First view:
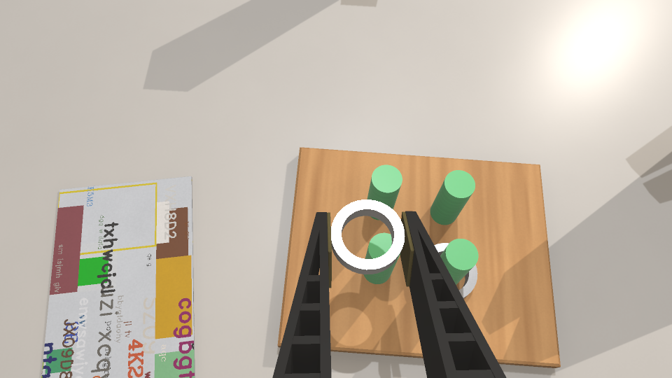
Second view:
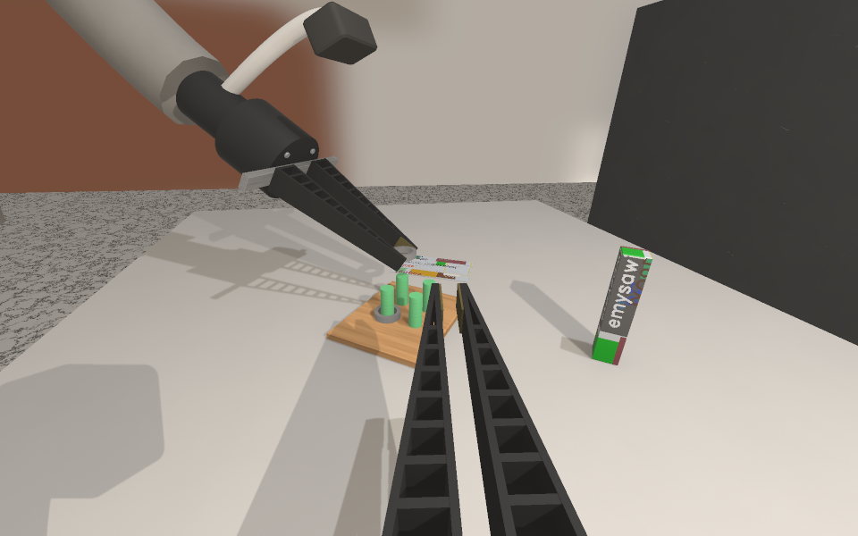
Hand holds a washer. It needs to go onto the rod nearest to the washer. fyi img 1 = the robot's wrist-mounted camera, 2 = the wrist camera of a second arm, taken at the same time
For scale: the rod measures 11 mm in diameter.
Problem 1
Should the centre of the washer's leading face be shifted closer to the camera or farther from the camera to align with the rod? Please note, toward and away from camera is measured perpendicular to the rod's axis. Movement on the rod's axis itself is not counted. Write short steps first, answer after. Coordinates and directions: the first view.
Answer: The first view: lower end at (366, 239), rod at (384, 248)
The second view: lower end at (403, 256), rod at (402, 275)
Let g be the gap along the axis, d the offset away from the first view's camera, and s the offset to the right in the first view
s ≈ -6.4 mm
In the first view it looks 0.5 mm out along the axis: 0.32 g + 0.94 d + 0.05 s = 0.5
In the second view it looks 16.7 mm out along the axis: 0.9 g - 0.29 d - 0.33 s = 16.7
Solving: g = 14.9 mm, d = -4.2 mm
Final answer: Farther

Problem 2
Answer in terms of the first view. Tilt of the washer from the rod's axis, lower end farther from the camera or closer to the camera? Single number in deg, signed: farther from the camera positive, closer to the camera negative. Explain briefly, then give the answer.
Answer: If it were straight, the washer would be seen about 19° from end-on
It's seen about 19° from end-on
Its top leans 19 - 19 = 0°
Final answer: 0
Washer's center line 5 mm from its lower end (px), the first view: (367, 234)
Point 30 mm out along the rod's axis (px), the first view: (396, 215)
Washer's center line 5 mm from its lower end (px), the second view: (403, 251)
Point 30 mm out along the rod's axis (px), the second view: (402, 243)
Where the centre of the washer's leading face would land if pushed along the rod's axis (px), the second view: (403, 271)
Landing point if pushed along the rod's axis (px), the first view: (362, 254)

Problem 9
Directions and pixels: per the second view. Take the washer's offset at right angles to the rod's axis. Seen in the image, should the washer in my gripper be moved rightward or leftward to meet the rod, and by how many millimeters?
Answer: Leftward, 1.1 mm
